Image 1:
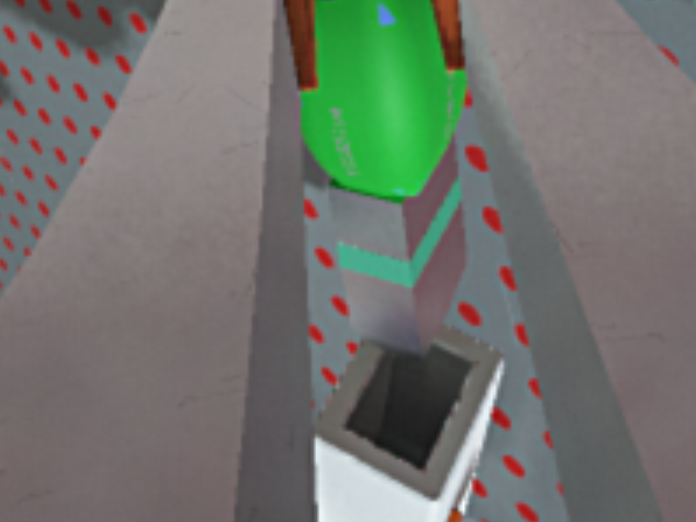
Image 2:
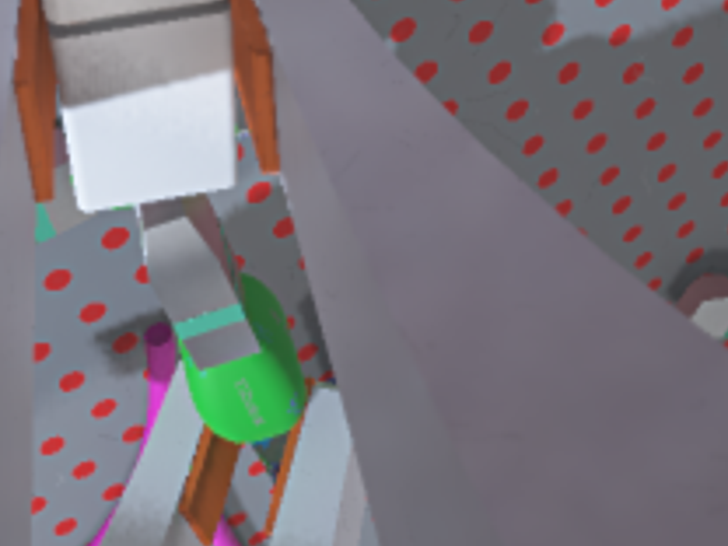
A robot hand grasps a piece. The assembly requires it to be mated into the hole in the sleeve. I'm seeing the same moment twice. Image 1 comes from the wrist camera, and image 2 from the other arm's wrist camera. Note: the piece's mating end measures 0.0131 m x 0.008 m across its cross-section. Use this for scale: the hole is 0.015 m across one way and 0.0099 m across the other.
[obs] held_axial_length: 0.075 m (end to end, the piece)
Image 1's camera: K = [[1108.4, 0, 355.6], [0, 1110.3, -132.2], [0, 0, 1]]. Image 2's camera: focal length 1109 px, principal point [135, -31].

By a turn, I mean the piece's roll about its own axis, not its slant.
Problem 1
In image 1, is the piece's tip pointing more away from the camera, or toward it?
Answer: away

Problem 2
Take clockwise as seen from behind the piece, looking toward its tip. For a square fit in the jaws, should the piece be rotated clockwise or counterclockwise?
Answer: counterclockwise

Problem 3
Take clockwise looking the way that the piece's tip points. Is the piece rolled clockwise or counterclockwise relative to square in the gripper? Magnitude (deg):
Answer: clockwise, 30°
